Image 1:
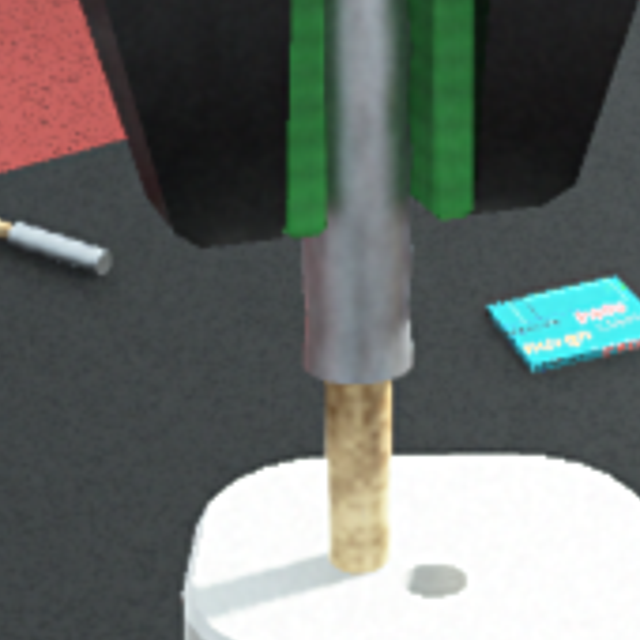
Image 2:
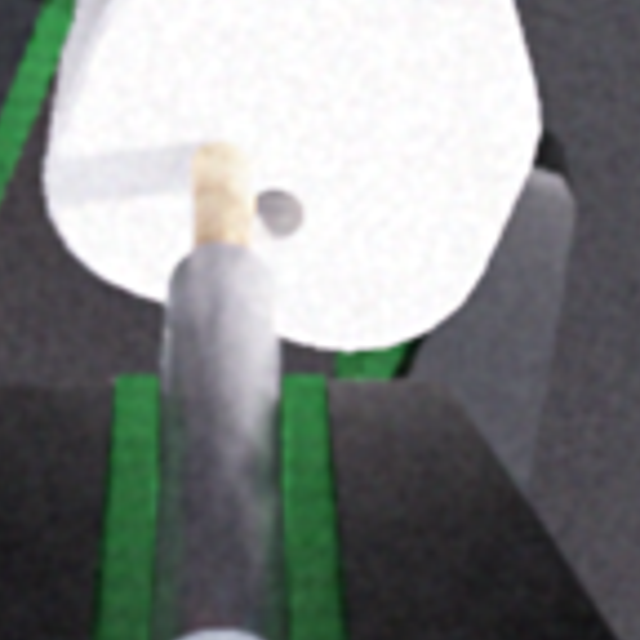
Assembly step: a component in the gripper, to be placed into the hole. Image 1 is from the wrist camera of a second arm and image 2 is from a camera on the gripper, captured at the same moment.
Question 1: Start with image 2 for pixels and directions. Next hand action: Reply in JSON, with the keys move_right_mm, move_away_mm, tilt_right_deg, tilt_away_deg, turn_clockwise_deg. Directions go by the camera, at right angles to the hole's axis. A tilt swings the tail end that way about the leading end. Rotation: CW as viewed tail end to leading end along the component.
{"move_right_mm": 3.0, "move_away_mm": 3.5, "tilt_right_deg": 0, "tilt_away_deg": 0, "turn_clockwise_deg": 0}
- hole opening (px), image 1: [434, 580]
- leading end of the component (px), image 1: [360, 557]
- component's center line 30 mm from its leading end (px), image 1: [353, 28]
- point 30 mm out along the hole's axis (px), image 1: [434, 40]
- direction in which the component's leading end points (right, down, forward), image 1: [0.00, 0.97, 0.25]
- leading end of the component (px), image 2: [221, 164]
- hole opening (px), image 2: [274, 215]
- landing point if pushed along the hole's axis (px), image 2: [221, 163]
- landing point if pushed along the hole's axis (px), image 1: [360, 560]
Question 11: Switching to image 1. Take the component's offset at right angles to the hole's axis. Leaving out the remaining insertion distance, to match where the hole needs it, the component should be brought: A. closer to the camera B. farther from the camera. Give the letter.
A
